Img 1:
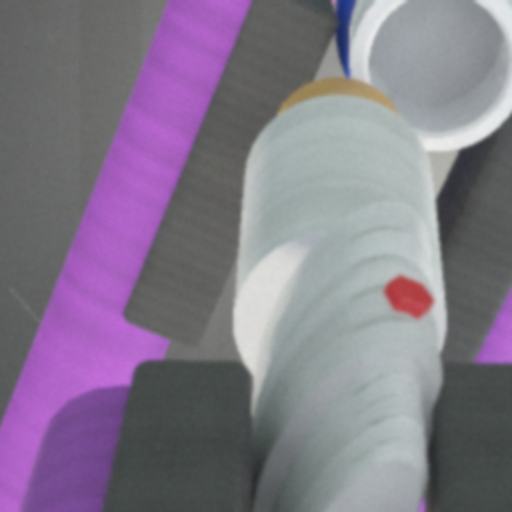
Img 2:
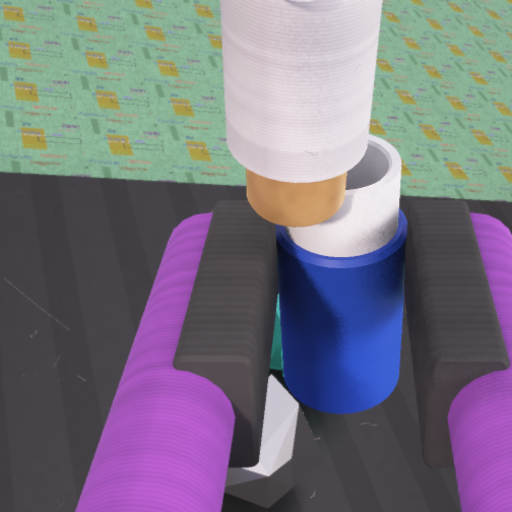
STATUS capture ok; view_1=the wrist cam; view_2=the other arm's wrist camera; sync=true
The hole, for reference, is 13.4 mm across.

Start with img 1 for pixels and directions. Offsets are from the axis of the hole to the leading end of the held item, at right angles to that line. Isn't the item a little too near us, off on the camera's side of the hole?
No

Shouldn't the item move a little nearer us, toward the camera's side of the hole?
Yes

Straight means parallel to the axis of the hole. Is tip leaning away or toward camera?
toward

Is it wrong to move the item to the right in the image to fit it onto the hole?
No
